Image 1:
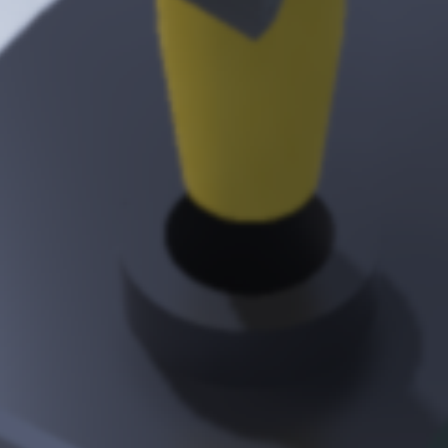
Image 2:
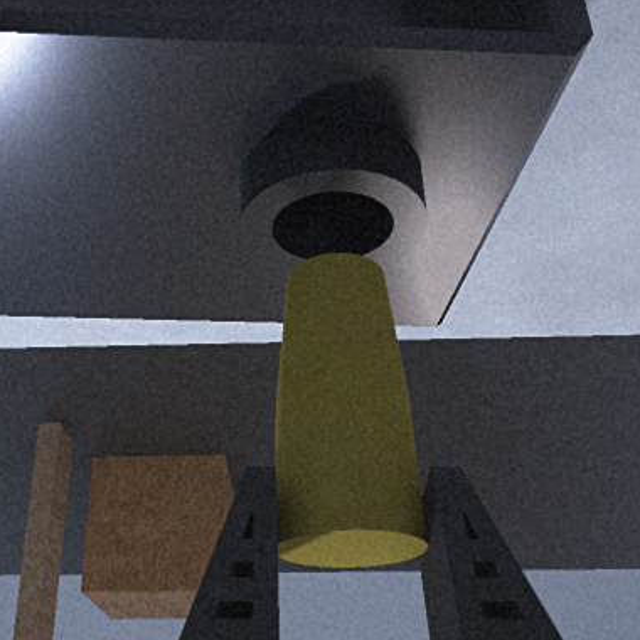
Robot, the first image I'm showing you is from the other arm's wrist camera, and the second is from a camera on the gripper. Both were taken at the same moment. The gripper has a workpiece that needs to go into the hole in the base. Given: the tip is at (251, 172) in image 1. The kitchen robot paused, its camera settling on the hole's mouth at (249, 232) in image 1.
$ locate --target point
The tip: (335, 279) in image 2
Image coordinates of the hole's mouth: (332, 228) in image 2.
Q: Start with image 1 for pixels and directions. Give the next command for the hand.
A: It's lined up and straight, so slide it straight in.
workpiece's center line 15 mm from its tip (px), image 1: (251, 69)
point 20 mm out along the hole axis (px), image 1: (249, 100)
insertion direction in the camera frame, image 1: [0.02, 0.68, 0.74]
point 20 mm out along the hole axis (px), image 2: (338, 341)
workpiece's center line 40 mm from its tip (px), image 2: (349, 540)
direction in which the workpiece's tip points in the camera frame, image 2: [0.00, -0.88, 0.47]
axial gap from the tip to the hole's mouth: 9.6 mm
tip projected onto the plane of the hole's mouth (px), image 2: (332, 227)
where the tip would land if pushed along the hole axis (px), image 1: (251, 233)
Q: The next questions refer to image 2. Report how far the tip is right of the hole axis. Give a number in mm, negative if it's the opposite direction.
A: 0.0
